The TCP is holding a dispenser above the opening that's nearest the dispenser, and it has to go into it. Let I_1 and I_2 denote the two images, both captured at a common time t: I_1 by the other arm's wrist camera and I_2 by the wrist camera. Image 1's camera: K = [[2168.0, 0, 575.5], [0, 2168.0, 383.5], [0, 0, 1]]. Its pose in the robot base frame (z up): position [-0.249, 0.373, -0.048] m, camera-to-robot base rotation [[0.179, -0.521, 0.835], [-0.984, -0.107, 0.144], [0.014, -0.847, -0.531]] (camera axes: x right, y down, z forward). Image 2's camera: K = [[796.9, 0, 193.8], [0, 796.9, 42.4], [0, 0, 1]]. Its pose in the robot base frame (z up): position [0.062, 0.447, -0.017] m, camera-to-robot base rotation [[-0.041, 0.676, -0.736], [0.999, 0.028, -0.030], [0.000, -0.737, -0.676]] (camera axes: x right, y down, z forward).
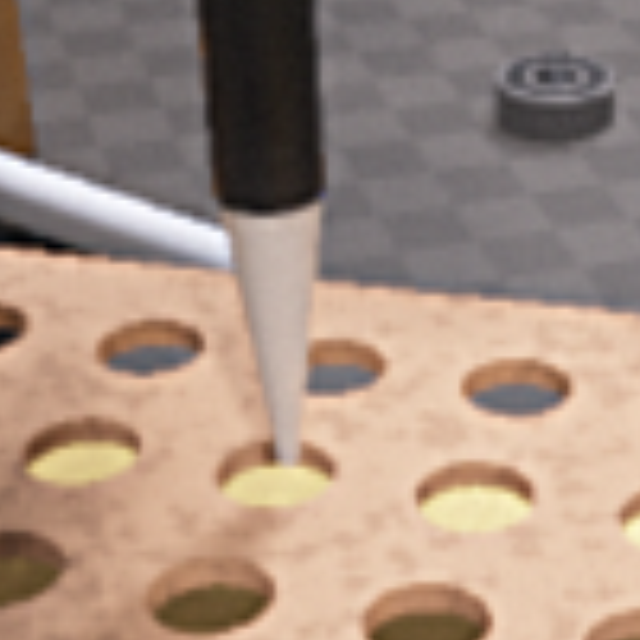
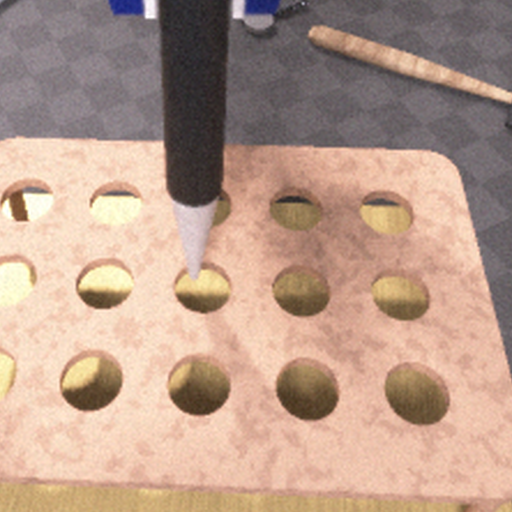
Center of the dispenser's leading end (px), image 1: (288, 462)
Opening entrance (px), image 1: (275, 472)
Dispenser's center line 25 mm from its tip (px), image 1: (275, 279)
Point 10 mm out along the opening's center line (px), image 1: (270, 402)
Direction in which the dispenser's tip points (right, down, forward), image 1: [-0.01, 0.84, 0.54]
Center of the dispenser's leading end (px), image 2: (194, 276)
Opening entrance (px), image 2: (202, 286)
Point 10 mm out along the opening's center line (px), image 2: (203, 264)
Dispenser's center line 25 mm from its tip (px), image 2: (194, 215)
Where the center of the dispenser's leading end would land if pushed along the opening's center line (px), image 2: (194, 281)
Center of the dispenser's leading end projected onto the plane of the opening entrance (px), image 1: (290, 480)

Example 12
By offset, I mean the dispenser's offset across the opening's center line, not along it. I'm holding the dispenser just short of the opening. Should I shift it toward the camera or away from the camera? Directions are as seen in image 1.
I should shift it away from the camera.

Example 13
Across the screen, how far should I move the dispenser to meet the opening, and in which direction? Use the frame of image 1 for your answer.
1.6 mm to the left

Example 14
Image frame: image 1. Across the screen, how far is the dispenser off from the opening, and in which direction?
1.6 mm to the right
